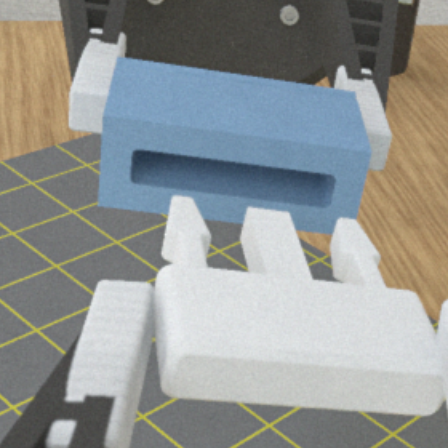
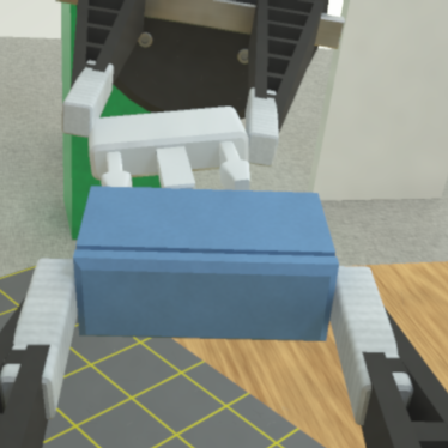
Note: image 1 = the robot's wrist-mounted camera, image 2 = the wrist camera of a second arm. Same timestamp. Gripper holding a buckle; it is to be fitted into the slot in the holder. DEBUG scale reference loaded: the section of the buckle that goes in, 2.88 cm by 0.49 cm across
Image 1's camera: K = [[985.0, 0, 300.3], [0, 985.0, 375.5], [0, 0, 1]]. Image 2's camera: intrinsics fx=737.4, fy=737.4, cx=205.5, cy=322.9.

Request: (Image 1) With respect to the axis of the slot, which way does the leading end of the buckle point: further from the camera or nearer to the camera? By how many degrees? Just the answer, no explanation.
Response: Nearer, 2°
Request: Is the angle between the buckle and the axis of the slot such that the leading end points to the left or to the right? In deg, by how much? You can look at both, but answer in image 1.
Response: Left, 7°
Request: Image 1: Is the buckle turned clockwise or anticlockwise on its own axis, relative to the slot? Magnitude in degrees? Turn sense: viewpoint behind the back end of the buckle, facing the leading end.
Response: Clockwise, 4°
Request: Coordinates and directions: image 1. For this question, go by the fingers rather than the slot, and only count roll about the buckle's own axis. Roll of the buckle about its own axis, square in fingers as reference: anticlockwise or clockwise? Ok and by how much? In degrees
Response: Clockwise, 11°
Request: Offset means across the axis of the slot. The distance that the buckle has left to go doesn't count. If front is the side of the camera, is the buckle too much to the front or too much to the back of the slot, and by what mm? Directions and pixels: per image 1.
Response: Too much to the back, 1 mm.
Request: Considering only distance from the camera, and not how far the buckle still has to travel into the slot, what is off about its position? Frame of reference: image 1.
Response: It is too far from the camera
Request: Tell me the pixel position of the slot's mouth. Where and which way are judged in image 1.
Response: (233, 179)
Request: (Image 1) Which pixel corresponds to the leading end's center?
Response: (263, 223)
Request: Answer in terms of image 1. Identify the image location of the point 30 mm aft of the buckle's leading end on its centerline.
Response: (305, 358)
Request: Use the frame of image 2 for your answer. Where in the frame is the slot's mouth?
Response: (203, 226)
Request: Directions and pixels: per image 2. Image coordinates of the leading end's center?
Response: (180, 197)
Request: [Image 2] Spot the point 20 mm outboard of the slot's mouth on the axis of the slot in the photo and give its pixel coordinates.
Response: (202, 176)
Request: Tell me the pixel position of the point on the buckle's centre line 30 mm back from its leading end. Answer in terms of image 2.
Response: (165, 136)
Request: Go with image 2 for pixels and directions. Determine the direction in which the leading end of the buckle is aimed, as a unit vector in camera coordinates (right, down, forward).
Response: [0.14, 0.58, -0.80]
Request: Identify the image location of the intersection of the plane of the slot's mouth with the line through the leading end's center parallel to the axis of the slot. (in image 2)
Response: (179, 227)
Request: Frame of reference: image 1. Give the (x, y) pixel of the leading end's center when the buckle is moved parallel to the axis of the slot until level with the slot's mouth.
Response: (261, 185)
